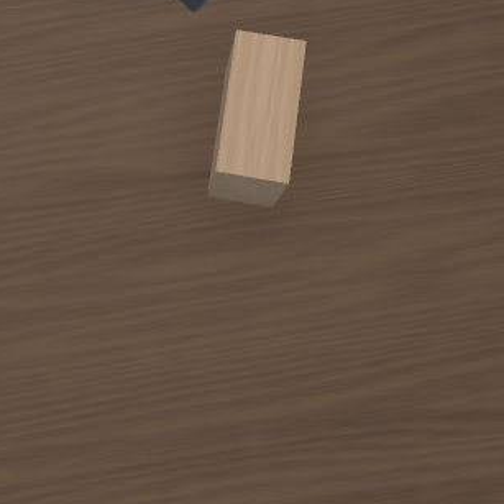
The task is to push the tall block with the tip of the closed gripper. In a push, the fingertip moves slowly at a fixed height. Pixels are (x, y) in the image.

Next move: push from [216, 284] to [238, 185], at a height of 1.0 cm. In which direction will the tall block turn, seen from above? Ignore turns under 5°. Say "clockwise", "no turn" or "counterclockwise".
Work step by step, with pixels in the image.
In the image, it goes mostly up.
The center of mass is at [254, 121]. Projected to the push's height, it's at [250, 131].
The push's line passes through the center of mass.
Pushing up, through the center of mass, slides it with almost no turn.
Answer: no turn
